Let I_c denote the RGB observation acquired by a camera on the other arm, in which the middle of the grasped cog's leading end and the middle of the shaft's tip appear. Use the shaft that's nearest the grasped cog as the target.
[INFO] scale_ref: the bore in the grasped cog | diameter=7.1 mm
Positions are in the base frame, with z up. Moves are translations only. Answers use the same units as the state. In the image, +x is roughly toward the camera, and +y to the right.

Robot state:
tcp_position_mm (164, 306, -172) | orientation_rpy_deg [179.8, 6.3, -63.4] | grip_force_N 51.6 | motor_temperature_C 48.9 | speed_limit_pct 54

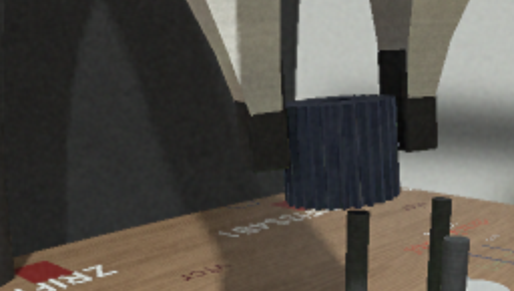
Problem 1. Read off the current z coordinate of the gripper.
-172
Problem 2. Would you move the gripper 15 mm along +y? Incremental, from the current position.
(0, 15, 0)
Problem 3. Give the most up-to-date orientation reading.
[179.8, 6.3, -63.4]
